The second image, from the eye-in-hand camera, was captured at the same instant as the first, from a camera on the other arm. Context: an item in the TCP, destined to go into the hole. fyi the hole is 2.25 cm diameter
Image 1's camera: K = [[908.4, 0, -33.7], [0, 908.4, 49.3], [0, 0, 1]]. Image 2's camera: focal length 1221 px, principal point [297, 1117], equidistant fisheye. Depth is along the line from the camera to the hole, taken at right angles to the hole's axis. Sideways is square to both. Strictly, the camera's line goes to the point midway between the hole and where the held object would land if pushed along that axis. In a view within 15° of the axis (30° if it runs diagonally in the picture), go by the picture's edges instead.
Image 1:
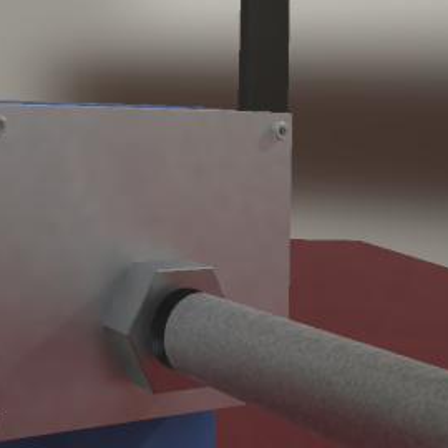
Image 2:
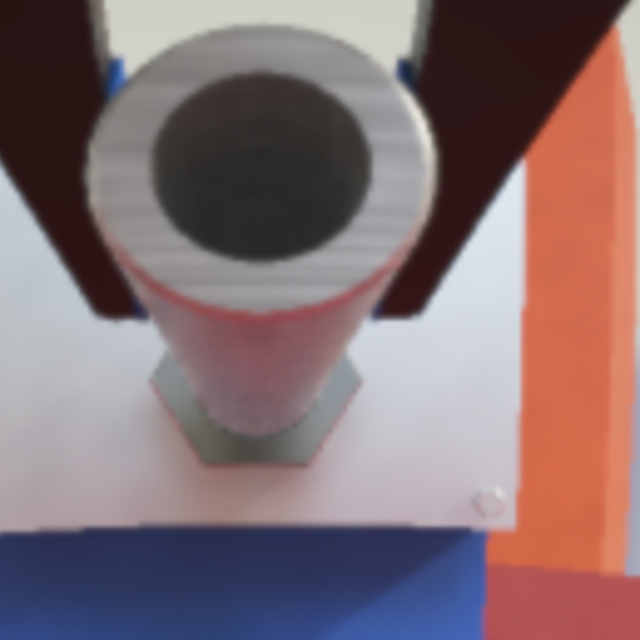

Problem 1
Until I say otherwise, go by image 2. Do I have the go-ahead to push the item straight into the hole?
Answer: Yes. It's lined up and straight, so guide it straight in.
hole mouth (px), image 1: [184, 329]
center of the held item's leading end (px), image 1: [197, 334]
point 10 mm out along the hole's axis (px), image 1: [209, 339]
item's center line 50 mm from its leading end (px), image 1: [350, 393]
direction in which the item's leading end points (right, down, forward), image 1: [-0.43, 0.03, 0.90]
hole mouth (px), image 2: [256, 378]
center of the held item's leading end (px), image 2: [256, 375]
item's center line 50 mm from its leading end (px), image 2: [257, 337]
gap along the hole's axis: 5.4 mm
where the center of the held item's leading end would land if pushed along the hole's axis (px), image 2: [256, 378]
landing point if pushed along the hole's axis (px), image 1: [184, 329]
